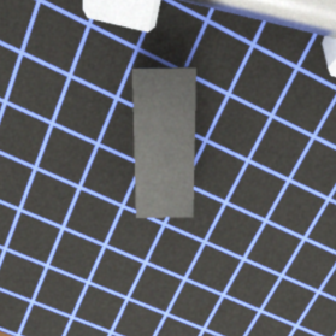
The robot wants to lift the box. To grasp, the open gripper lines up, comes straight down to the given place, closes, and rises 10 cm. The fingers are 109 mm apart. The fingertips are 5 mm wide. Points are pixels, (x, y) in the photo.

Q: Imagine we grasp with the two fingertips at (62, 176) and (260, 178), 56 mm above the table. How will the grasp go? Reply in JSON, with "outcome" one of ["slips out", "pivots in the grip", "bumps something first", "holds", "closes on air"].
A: {"outcome": "holds"}
